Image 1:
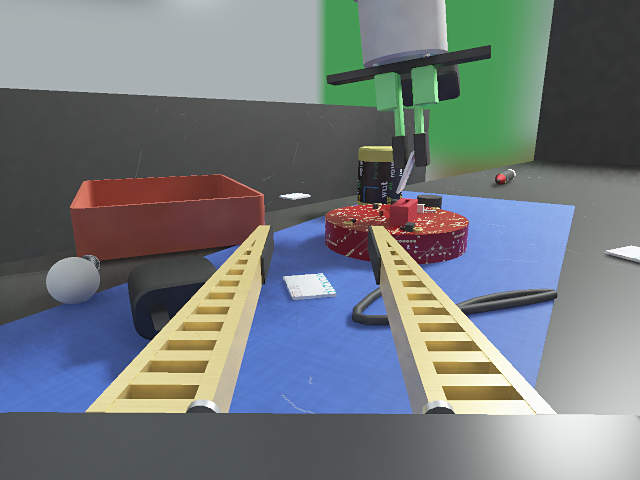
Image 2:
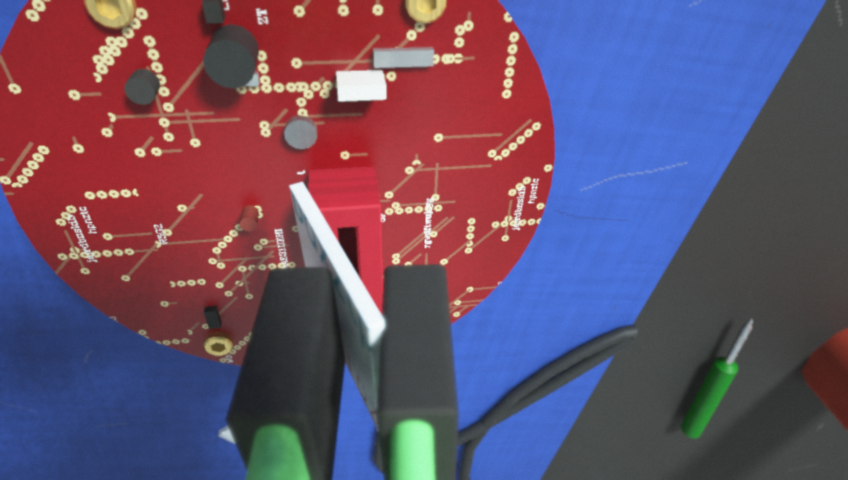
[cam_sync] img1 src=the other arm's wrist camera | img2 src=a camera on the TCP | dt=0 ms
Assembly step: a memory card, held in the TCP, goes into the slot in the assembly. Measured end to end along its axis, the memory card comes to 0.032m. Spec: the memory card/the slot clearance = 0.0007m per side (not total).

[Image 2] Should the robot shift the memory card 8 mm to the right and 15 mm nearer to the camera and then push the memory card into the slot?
No. That move goes the wrong way. Tilt the memory card's tail end 18.3° to the left, pivoting on its leading end. Turn it 2.2° clockwise, as seen from its tail end. Shift the memory card 8 mm to the right and 15 mm further from the camera. Then push it straight in.
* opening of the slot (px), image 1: x=404, y=202
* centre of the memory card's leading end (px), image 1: x=400, y=190
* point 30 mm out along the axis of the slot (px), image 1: x=406, y=160
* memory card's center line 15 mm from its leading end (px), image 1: x=407, y=172
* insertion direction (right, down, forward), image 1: [0.00, 0.97, 0.26]
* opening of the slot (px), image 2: x=350, y=279
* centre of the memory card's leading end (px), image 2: x=306, y=240
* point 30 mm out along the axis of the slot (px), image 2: x=360, y=407
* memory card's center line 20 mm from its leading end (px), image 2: x=348, y=320
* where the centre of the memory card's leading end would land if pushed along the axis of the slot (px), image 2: x=306, y=219
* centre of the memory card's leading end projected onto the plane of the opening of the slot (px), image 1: x=399, y=198

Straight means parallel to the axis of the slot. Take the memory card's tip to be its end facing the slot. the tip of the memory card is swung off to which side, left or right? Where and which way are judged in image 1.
left

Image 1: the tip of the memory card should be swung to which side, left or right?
right
